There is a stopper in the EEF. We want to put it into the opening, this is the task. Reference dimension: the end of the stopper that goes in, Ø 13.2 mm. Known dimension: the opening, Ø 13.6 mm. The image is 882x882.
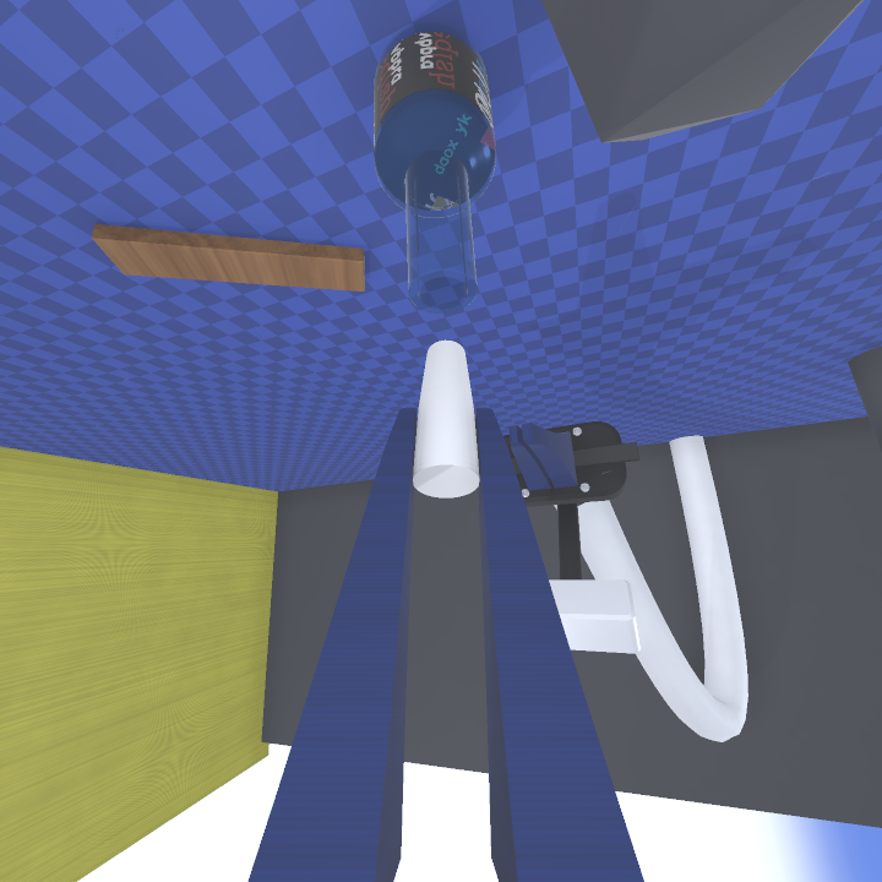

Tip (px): [446, 355]
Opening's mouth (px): [443, 294]
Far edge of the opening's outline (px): [444, 309]
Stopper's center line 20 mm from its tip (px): [446, 413]
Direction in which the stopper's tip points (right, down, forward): [0.00, -0.81, 0.58]
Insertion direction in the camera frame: [-0.05, -0.96, 0.27]
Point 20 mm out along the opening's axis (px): [447, 359]
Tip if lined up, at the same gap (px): [446, 351]
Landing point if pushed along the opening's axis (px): [442, 298]
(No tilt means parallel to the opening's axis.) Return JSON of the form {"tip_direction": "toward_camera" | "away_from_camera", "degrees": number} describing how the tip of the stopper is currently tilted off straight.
{"tip_direction": "away_from_camera", "degrees": 20}
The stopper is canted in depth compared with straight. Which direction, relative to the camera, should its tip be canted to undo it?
Toward the camera
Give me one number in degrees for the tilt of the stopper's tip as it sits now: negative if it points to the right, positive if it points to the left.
-2°
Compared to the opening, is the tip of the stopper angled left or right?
Right.
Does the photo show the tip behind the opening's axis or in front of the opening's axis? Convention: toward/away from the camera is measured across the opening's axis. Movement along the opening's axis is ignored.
Behind
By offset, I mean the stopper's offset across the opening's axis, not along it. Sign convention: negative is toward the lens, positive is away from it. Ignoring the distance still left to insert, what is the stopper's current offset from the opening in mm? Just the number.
2
